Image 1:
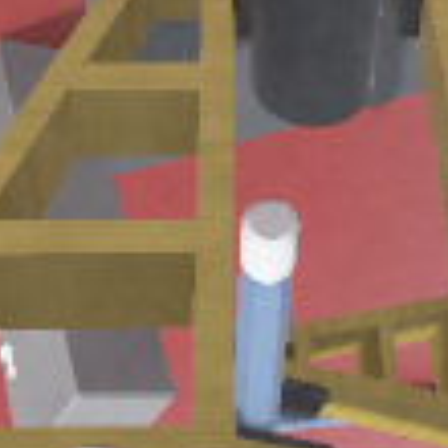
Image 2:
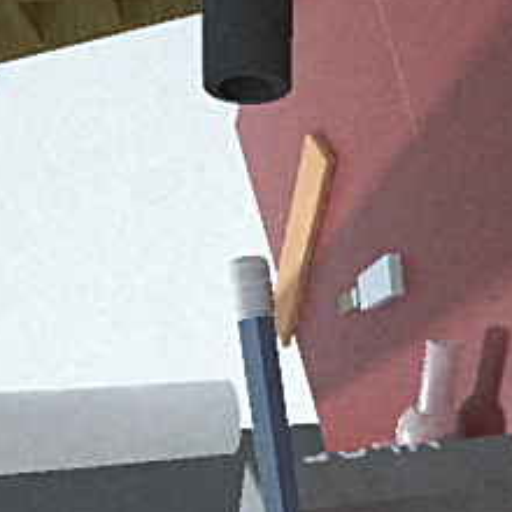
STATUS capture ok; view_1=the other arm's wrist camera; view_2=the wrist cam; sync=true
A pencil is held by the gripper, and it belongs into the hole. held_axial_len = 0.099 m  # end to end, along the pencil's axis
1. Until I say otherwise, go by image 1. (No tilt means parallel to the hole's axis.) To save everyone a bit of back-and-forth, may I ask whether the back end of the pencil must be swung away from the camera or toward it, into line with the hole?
Toward
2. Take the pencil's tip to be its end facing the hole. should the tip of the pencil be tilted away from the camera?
yes
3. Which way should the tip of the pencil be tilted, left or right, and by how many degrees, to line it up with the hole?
Left, 2 degrees
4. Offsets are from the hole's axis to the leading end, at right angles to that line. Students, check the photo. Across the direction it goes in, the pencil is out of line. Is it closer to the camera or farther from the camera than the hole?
Closer
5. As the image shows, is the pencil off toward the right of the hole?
No
